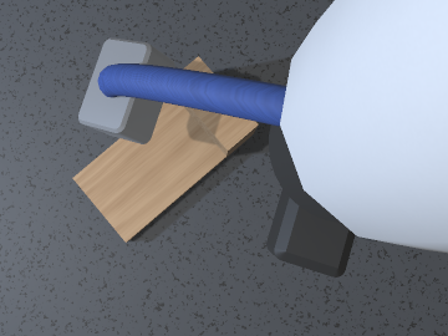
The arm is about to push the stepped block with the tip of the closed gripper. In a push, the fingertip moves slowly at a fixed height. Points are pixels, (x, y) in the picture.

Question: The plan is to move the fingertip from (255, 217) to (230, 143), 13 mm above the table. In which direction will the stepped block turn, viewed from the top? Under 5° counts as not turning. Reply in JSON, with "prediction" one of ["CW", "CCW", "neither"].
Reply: {"prediction": "CCW"}
